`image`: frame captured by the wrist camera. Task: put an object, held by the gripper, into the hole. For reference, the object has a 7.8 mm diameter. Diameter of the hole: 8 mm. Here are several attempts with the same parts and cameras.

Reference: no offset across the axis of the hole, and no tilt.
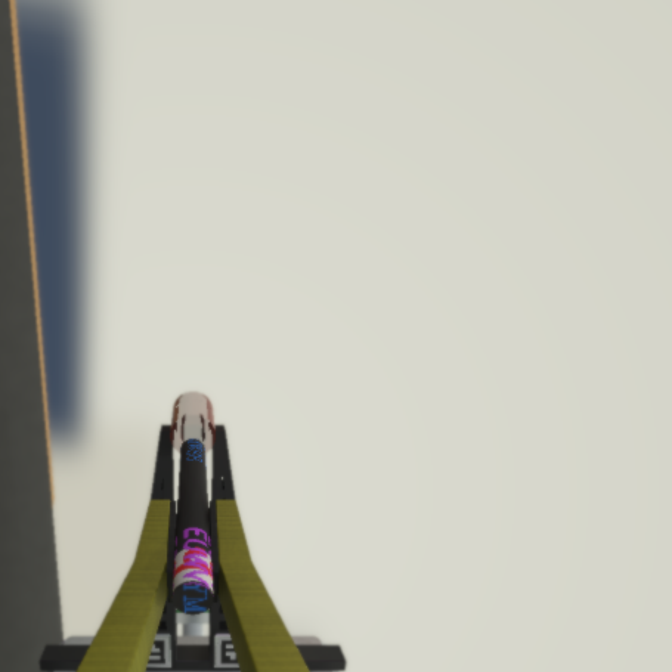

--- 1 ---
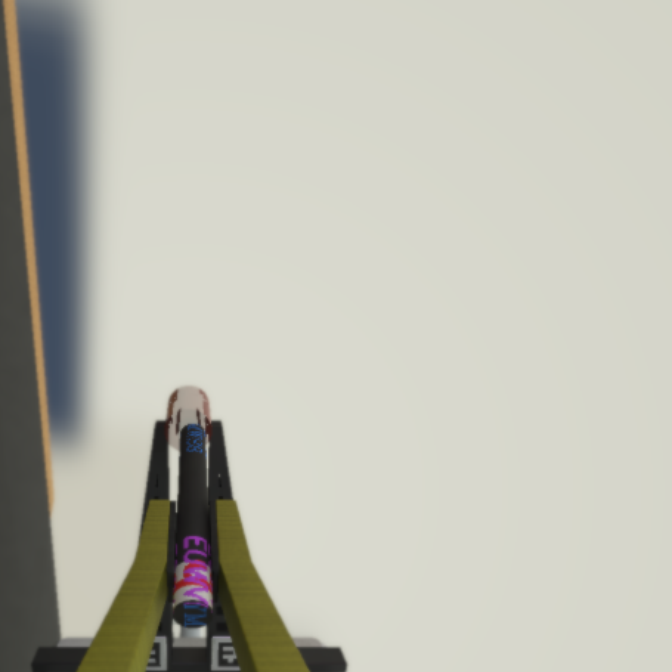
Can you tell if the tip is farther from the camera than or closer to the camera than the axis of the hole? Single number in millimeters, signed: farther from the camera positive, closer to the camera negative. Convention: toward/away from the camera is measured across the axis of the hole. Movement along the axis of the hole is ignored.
-1.7
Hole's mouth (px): (188, 431)
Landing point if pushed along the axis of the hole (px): (192, 426)

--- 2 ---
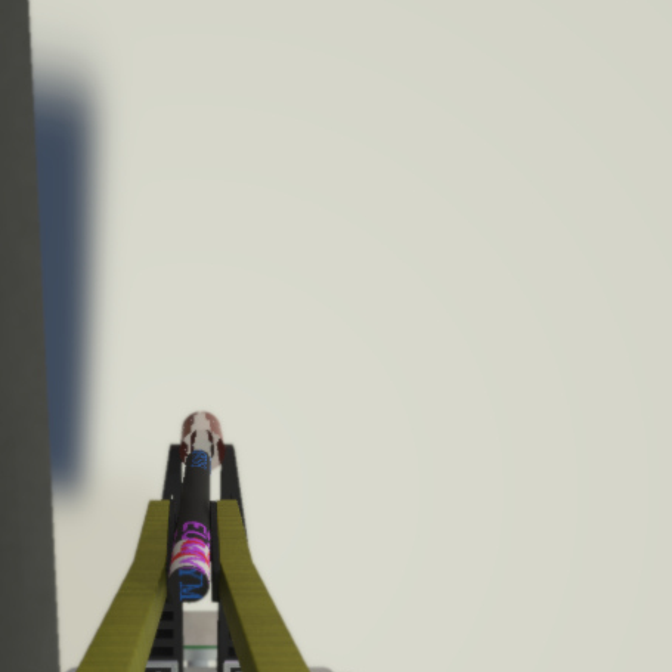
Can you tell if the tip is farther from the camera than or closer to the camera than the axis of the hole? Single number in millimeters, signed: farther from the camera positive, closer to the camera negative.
-0.1
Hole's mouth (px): (202, 451)
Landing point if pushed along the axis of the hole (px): (198, 451)

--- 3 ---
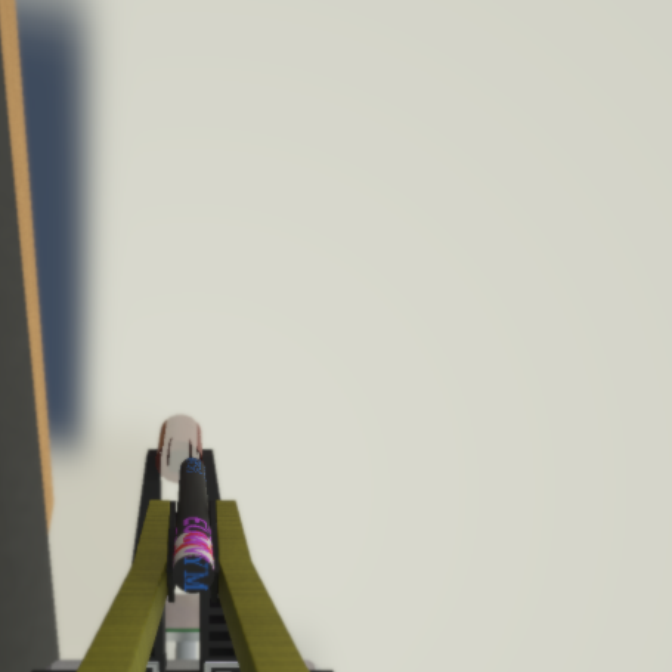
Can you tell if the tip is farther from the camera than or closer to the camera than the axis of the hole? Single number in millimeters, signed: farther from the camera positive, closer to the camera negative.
+0.8
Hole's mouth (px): (179, 462)
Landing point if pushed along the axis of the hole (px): (192, 465)

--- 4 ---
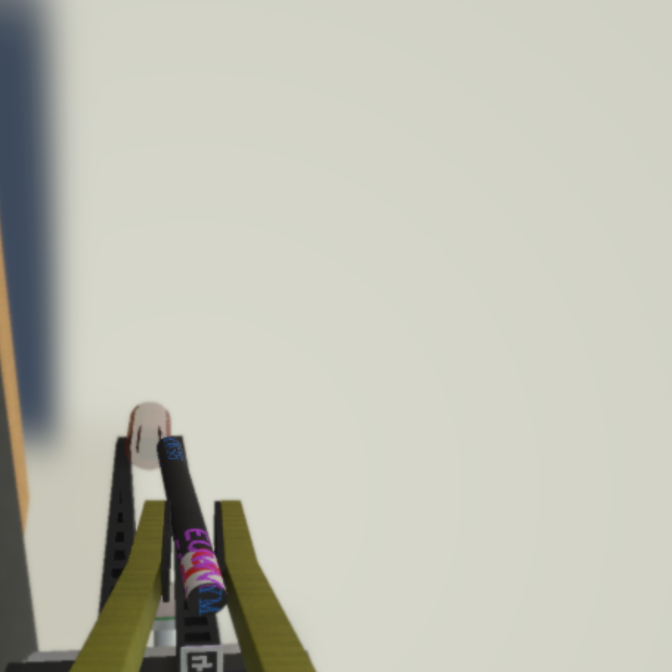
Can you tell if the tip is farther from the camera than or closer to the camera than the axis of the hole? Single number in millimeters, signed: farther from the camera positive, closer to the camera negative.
-3.2
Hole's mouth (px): (148, 449)
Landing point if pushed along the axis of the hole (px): (168, 440)

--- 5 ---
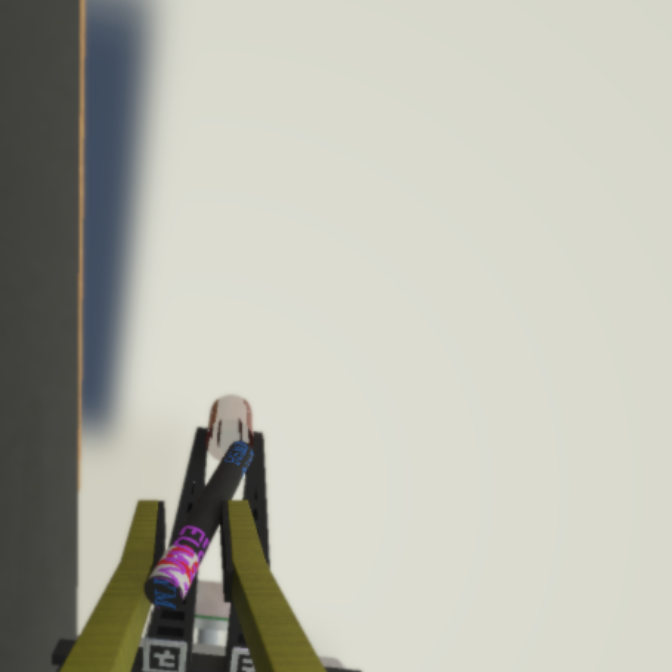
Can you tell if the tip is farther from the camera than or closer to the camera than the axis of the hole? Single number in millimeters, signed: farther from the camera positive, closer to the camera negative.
+1.3
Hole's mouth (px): (229, 441)
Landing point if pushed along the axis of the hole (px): (240, 445)

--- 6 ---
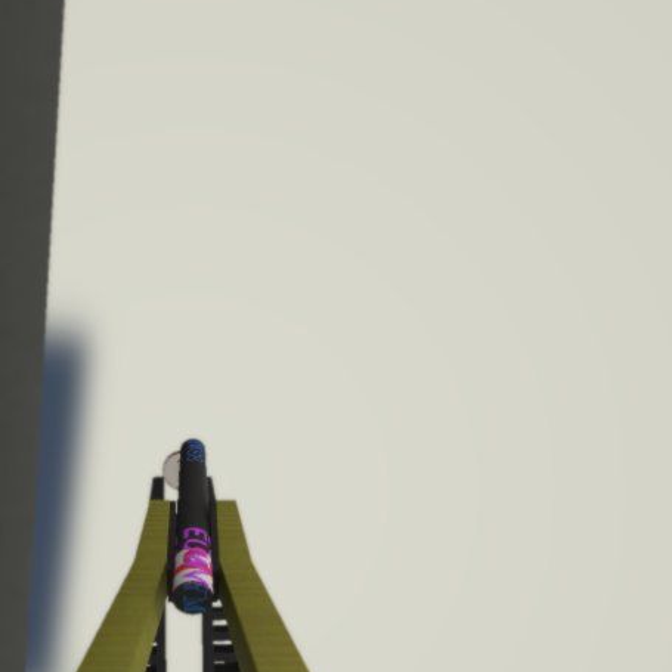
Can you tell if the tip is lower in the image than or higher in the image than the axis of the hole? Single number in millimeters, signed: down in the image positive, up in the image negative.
-5.8
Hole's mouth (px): (182, 470)
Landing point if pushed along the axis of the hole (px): (189, 454)

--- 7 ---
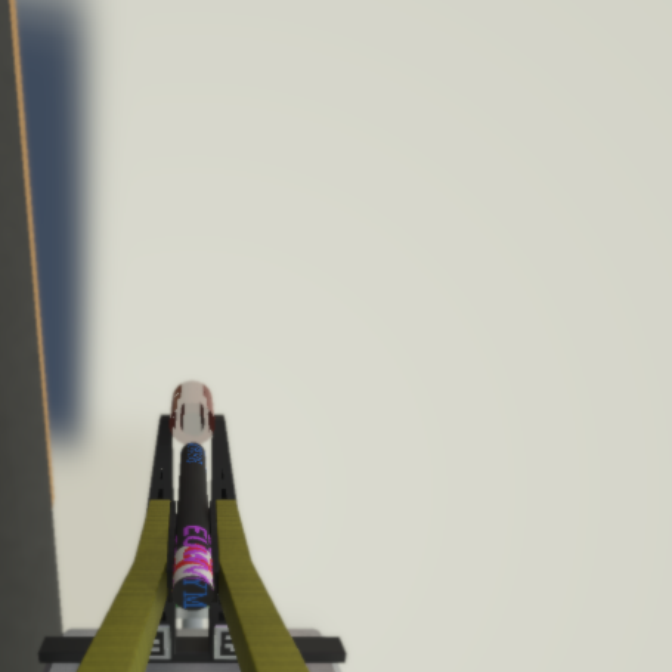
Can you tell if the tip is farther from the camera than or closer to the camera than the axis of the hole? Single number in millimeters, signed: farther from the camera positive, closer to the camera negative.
+5.0
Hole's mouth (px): (192, 424)
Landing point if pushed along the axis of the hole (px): (192, 438)
